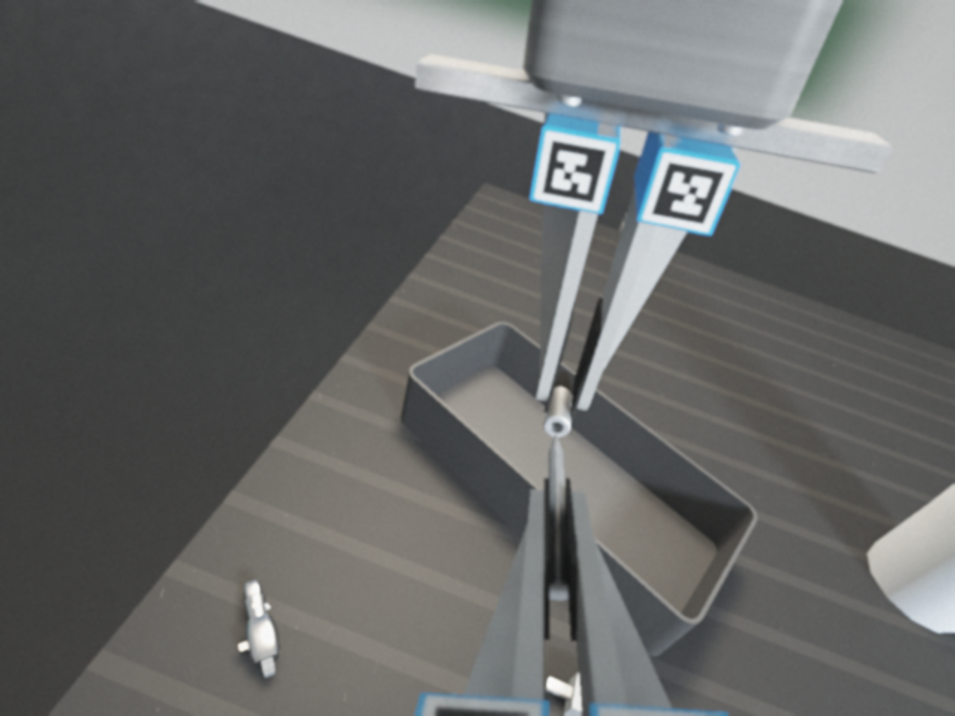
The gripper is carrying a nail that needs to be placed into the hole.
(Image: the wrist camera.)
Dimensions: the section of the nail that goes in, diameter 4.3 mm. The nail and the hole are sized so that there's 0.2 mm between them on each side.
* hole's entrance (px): x=556, y=427
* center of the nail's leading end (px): x=555, y=435
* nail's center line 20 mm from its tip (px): x=556, y=493
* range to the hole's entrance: 17.1 cm
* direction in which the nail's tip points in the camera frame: [0.07, -0.70, 0.71]
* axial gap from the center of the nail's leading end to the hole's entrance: 9.5 mm
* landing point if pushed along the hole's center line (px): x=557, y=416
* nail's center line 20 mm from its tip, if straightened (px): x=550, y=482

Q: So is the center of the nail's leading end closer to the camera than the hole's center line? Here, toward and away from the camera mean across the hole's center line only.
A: yes

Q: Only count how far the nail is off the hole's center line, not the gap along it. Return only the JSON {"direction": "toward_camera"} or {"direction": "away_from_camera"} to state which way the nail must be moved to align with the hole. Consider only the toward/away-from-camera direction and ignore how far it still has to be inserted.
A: {"direction": "away_from_camera"}

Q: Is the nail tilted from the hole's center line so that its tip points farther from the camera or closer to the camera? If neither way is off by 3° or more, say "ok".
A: closer

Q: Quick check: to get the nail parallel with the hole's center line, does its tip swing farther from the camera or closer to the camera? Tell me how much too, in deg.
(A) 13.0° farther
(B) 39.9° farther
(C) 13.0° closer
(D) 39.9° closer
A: A

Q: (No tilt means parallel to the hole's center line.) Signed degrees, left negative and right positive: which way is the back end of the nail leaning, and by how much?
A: +5.6°

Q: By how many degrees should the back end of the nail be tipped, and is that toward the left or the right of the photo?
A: 5.6°, toward the left.
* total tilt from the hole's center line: 14.1°
